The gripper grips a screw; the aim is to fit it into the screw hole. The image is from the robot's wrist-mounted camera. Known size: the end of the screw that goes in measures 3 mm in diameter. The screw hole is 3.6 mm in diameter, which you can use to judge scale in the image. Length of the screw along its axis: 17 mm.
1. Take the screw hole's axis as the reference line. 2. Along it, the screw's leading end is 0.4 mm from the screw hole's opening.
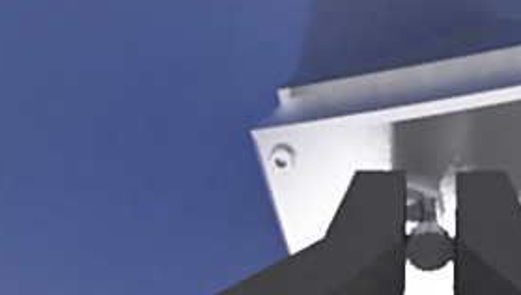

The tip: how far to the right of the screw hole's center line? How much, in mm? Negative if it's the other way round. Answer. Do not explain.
1.4
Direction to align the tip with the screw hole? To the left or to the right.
Left
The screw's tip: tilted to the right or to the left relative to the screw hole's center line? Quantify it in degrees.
8.6° left
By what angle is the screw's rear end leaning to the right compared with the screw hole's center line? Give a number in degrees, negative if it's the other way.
8.6
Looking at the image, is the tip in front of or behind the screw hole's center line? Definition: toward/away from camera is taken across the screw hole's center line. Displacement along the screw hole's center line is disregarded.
In front
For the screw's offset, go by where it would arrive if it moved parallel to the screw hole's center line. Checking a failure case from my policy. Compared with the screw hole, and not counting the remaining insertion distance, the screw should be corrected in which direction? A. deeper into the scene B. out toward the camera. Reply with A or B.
A
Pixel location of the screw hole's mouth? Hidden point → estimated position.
[414, 213]
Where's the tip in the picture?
[427, 201]
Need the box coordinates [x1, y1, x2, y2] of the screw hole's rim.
[403, 204, 425, 223]
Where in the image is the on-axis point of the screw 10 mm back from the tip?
[428, 229]
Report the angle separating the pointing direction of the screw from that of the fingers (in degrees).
4.9
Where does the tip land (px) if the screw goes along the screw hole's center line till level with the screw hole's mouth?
[427, 200]
